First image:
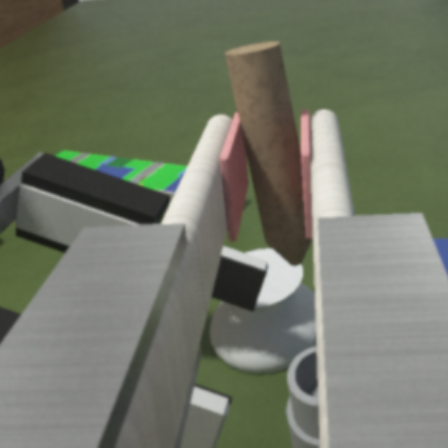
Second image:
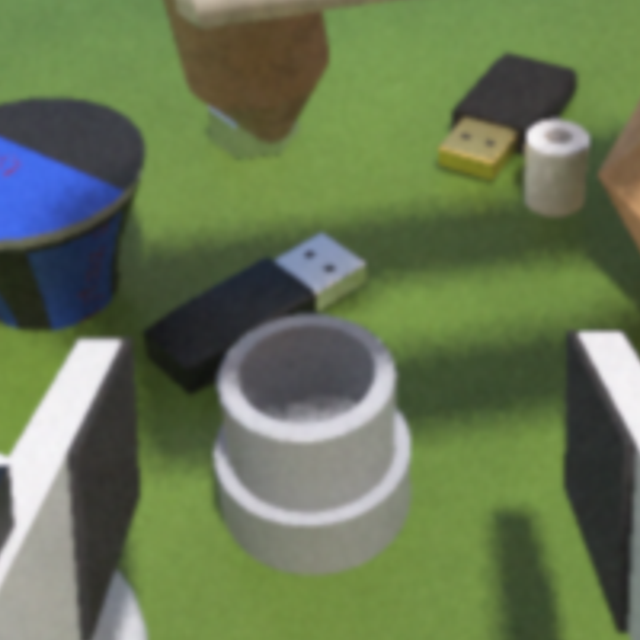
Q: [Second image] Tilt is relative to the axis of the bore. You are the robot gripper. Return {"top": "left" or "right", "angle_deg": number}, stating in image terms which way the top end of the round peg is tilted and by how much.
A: {"top": "left", "angle_deg": 6.3}

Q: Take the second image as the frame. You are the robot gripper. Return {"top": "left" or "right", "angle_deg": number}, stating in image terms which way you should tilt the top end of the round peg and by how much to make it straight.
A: {"top": "right", "angle_deg": 6.3}

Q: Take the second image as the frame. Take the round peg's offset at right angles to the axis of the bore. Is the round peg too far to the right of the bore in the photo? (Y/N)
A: N

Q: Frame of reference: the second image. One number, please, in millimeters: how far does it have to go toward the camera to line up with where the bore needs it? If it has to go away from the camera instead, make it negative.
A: -4 mm

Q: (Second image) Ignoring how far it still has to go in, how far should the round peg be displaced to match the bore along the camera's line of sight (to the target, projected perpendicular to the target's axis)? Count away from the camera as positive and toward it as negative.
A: +4 mm

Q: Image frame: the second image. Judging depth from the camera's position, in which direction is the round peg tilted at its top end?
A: Toward the camera's position

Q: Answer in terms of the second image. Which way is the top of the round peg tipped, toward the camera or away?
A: toward

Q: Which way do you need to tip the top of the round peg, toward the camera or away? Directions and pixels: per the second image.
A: away
